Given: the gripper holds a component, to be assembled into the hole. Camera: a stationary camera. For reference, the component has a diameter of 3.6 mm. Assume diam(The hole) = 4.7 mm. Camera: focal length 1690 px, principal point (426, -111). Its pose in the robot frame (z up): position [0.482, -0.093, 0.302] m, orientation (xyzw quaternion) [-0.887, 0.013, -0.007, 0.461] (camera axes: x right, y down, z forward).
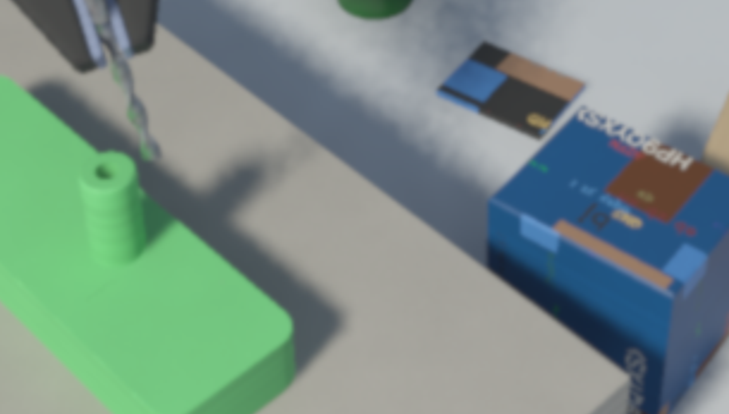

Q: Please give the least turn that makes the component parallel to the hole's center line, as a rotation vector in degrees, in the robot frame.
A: [8, 13, 0]
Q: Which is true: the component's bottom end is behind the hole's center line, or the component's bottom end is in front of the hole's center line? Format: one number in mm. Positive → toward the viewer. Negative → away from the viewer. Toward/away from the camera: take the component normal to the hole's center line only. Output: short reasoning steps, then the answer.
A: Bottom at (153, 157), hole at (107, 170)
Gap along the axis ≈ 0.6 mm
Pushed straight in, it lands at (153, 159)
Its miss has a component of 3.3 px away from the viewer
Scale that way ≈ 3.7 px/mm
Offset = 3.3 / 3.7 = 0.9 mm
Answer: -0.9
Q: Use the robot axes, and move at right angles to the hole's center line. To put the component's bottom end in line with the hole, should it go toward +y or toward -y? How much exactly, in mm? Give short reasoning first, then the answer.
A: Move to the right ≈ -8.8 mm, along [0.98, 0.21, 0.00]
Move away from the viewer ≈ -0.9 mm, along [-0.21, 0.98, 0.00]
y: -8.8 × 0.21 + -0.9 × 0.98 = -2.7 mm
Answer: 2.7 mm -y
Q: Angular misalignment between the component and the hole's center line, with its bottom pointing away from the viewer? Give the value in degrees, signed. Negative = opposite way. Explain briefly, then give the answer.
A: If it were straight, the component would be seen about 47° from end-on
It's seen about 57° from end-on
Its rear end leans 57 - 47 = 10° away from the viewer, so its bottom points toward the viewer
Answer: -10
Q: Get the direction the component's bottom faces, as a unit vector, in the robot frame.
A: [0.22, -0.13, -0.97]
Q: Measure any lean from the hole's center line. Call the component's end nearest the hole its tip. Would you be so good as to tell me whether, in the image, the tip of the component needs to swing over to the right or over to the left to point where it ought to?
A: It needs to swing 11° over to the left.
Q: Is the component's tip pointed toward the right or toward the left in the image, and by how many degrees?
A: Toward the right, 11°
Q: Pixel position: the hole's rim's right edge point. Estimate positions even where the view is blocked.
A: (119, 168)
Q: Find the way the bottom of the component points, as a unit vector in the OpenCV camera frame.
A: [0.22, 0.86, 0.45]
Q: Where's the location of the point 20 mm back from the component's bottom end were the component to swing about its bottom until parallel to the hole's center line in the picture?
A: (143, 77)
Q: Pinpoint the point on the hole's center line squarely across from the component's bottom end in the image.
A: (106, 168)
